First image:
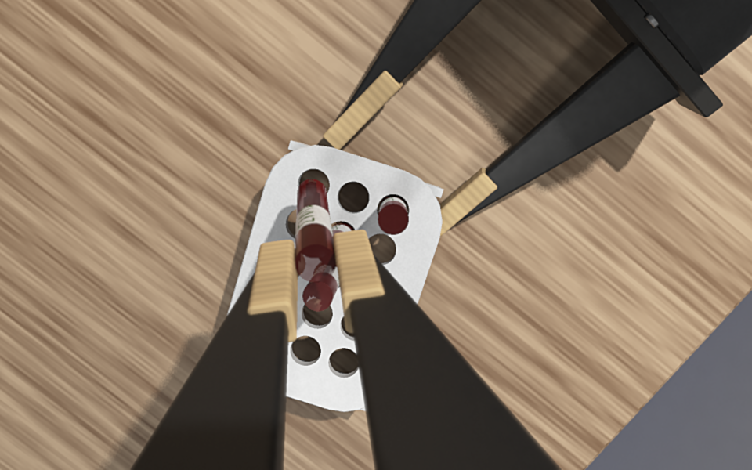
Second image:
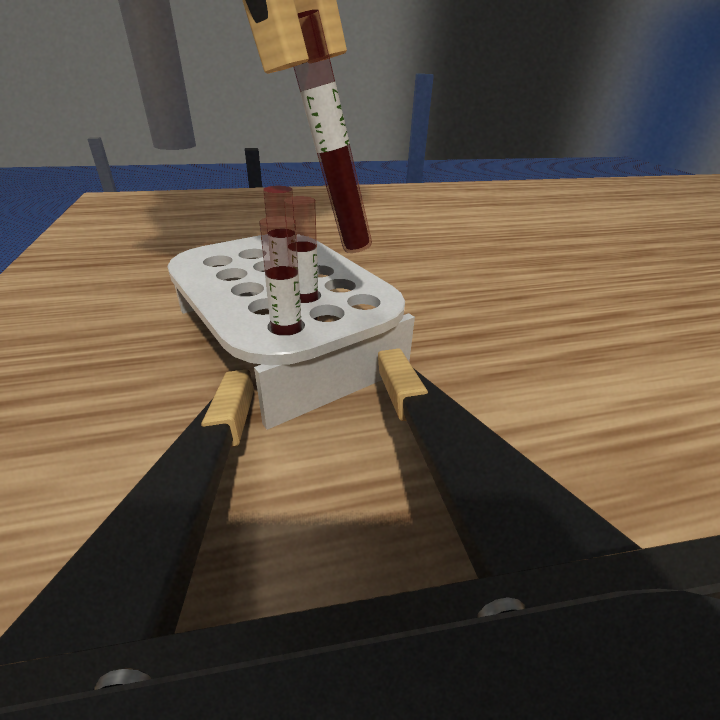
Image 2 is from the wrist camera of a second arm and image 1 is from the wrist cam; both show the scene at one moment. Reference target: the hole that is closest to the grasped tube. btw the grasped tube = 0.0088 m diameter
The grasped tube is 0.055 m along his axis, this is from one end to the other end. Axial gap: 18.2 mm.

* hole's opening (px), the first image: (313, 184)
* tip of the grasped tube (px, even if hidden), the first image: (311, 192)
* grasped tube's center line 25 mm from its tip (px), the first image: (313, 218)
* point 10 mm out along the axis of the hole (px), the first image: (309, 186)
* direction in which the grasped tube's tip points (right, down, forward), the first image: [-0.12, -0.35, 0.93]
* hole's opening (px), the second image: (363, 301)
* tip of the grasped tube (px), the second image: (358, 247)
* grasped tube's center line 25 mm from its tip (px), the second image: (335, 157)
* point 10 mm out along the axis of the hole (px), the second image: (365, 272)
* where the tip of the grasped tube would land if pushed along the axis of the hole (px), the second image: (356, 302)
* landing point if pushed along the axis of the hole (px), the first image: (319, 189)
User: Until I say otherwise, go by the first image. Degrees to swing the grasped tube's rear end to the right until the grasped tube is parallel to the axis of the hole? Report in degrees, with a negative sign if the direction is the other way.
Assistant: -8
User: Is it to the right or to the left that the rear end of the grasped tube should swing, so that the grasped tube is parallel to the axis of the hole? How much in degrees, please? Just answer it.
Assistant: left, 8°
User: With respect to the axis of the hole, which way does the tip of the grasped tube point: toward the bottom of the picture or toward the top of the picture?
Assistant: up
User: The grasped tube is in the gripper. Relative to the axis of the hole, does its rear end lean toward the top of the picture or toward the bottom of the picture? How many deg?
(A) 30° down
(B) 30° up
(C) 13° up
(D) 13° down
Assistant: D
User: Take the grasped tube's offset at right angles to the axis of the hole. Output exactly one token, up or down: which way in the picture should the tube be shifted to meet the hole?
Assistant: up
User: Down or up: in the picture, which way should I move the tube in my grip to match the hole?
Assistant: up
